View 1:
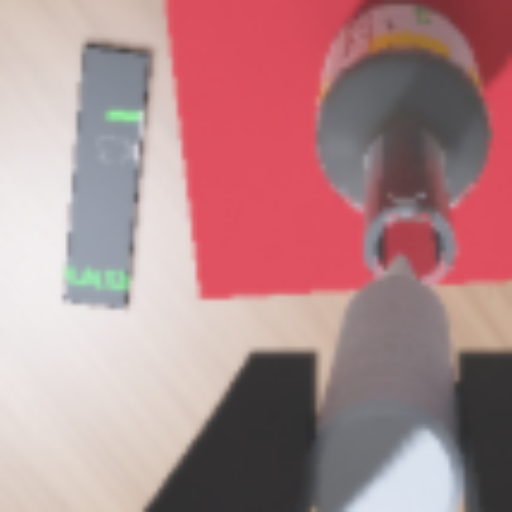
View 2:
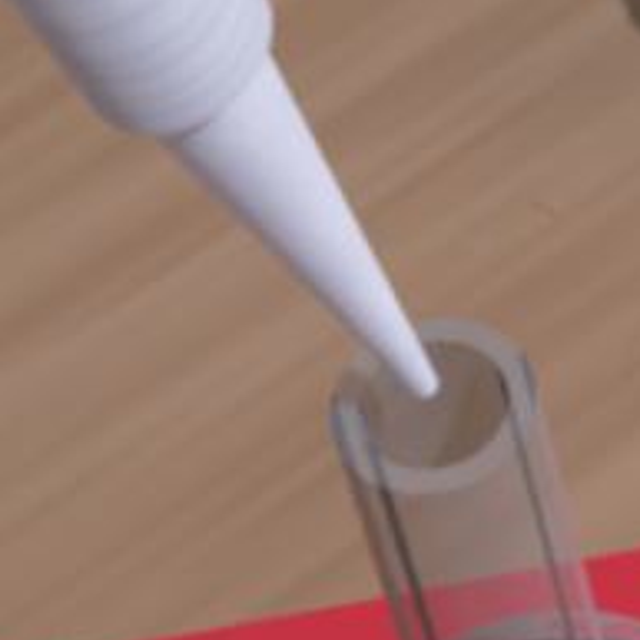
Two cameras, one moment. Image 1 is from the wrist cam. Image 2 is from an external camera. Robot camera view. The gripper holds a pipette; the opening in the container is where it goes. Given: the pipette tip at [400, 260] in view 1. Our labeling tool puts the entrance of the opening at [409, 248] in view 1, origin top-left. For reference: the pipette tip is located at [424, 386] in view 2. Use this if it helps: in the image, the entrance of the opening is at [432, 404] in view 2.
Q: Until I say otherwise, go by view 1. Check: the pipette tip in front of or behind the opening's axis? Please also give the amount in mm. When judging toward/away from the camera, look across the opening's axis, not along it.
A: 0.0 mm

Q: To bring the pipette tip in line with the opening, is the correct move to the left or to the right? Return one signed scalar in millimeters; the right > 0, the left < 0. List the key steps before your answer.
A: Tip at [400, 260], opening at [409, 248]
Gap along the axis ≈ 4.7 mm
Pushed straight in, it lands at [400, 249]
Its miss has a component of 9.5 px to the left
Scale that way ≈ 6.33 px/mm
Offset = 9.5 / 6.33 = 1.5 mm
=> 1.5

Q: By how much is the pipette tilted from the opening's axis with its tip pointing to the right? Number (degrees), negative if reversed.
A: 1

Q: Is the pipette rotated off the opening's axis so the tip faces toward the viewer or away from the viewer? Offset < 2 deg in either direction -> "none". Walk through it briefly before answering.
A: If it were straight, the pipette would be seen about 22° from end-on
It's seen about 11° from end-on
Its back end leans 22 - 11 = 11° toward the viewer, so its tip points away from the viewer
=> Away
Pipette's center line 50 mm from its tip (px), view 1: [394, 341]
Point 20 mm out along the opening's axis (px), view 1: [412, 301]
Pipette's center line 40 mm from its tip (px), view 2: [200, 80]
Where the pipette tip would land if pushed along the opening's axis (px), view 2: [435, 422]

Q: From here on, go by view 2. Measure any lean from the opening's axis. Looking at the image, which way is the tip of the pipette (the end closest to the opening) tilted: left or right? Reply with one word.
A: right

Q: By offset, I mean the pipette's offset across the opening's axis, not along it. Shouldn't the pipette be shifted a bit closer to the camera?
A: No
